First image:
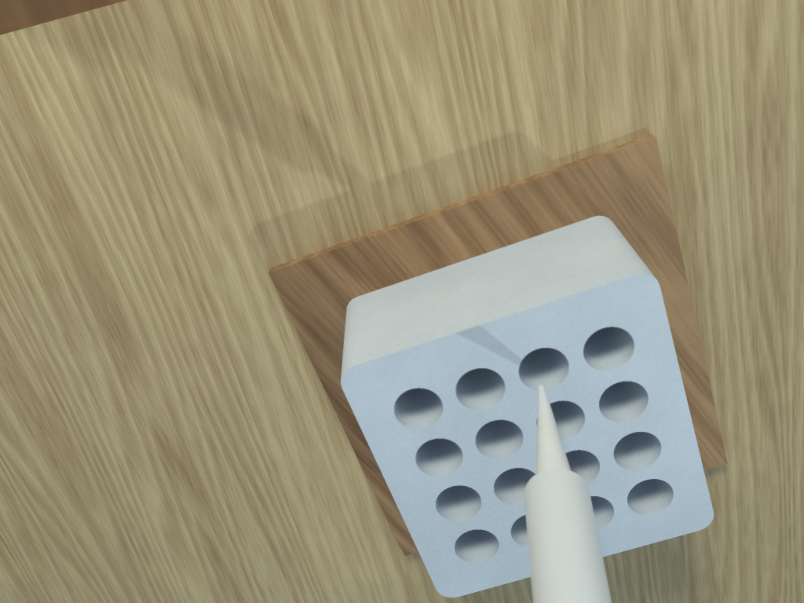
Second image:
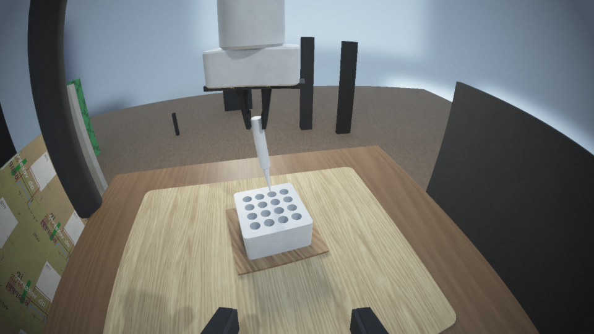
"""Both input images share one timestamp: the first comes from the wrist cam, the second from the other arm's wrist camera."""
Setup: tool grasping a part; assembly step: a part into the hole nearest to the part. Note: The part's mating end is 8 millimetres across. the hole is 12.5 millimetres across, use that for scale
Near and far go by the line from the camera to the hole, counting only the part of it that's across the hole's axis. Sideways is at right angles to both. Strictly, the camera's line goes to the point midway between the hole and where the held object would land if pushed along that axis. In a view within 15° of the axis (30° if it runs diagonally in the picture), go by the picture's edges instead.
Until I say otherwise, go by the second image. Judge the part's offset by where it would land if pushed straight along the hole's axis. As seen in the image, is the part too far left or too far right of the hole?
Too far left
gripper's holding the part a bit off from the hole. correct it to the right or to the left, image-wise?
to the right
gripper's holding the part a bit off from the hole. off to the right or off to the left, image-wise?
to the left
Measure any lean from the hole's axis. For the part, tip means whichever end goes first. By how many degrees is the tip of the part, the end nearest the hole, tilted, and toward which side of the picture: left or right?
6.2° to the right
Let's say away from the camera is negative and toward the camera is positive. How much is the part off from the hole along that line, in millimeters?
+1.3 mm
